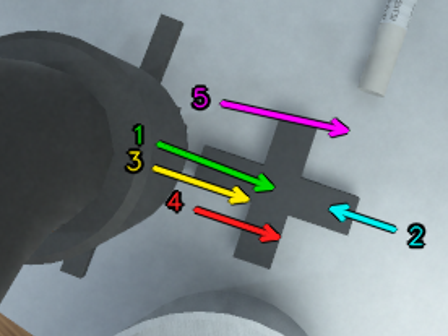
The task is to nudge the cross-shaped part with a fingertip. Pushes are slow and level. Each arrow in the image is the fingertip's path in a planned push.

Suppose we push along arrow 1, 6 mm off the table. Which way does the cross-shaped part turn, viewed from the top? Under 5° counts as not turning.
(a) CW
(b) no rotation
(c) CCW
b
